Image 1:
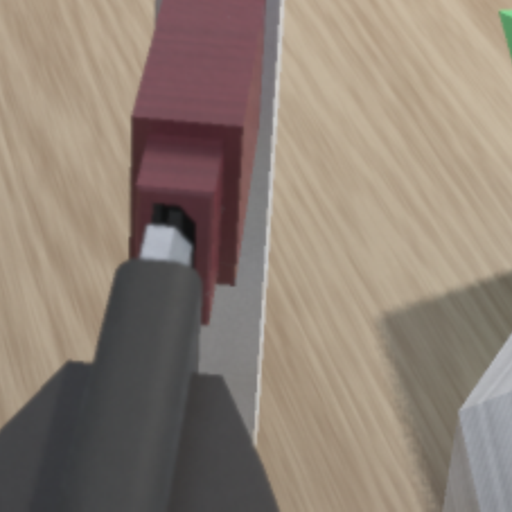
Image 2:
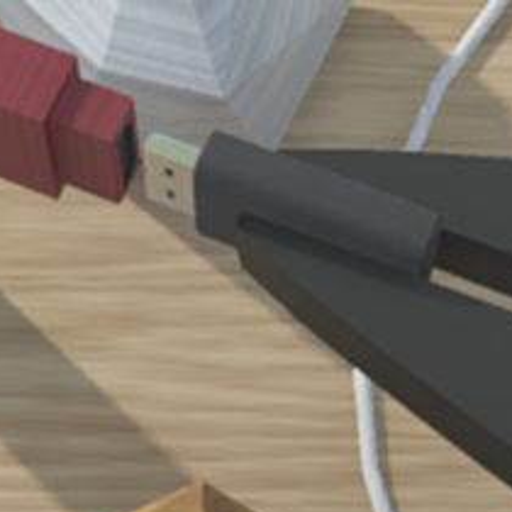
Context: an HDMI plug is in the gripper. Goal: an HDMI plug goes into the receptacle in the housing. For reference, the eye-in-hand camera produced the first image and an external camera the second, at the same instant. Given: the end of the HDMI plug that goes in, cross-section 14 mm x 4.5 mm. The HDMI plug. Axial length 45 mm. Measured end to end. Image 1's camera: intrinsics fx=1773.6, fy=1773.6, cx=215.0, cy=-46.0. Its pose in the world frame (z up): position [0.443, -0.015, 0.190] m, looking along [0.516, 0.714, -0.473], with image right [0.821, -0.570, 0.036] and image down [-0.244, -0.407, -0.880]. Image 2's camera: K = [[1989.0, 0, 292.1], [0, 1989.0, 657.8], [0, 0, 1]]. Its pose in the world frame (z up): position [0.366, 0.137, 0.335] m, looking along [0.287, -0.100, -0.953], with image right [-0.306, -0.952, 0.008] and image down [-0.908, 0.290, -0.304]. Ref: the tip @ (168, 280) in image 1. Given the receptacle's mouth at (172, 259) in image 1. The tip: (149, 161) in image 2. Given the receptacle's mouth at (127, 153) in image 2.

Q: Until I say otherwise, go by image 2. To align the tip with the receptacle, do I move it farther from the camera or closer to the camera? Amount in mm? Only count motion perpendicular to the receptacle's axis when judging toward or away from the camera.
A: 0.0 mm
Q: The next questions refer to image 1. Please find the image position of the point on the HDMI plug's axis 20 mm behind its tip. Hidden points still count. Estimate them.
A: (141, 414)
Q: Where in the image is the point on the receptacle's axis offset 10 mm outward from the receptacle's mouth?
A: (160, 320)
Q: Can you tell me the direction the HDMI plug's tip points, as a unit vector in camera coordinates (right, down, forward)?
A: [0.10, -0.47, 0.88]
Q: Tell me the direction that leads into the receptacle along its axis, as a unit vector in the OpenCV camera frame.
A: [0.10, -0.47, 0.88]
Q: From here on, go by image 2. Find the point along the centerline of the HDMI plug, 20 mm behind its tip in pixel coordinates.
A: (272, 207)
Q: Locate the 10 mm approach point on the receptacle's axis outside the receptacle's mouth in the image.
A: (188, 176)
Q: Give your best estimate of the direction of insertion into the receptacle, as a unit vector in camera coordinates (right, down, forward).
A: [-0.92, -0.37, 0.11]
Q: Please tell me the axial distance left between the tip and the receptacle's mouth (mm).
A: 3.6
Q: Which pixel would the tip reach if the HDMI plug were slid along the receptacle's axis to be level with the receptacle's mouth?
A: (127, 153)
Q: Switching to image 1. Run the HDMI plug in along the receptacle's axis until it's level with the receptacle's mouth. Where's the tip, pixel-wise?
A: (172, 259)
